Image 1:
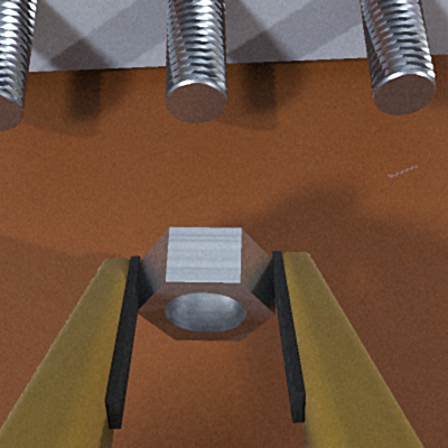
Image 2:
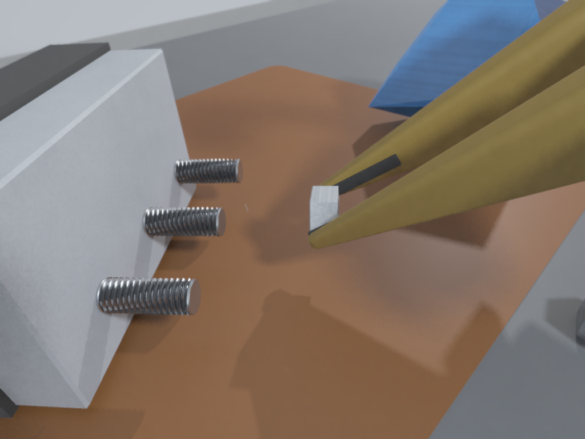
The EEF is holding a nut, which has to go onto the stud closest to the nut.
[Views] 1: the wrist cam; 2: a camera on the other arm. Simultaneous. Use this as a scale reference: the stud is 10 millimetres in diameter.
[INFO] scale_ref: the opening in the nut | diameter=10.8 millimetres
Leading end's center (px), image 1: [207, 259]
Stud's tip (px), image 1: [196, 103]
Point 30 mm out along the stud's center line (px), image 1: [195, 267]
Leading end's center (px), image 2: [312, 214]
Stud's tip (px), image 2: [222, 222]
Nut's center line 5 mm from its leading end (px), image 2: [327, 214]
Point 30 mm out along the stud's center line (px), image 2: [311, 222]
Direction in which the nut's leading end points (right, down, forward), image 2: [-0.99, -0.01, 0.14]
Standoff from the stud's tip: 30.0 mm
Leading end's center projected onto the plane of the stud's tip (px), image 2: [222, 214]
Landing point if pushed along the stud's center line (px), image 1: [206, 94]
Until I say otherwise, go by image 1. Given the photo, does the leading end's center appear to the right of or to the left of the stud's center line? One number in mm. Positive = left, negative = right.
-1.7
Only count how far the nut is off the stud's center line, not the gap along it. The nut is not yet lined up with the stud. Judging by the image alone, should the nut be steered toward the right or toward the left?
Toward the left
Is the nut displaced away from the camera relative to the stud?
No
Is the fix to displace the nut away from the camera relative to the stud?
Yes
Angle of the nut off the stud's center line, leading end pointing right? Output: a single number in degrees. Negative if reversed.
2.5
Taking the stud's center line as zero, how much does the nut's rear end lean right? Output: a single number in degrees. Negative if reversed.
-2.5
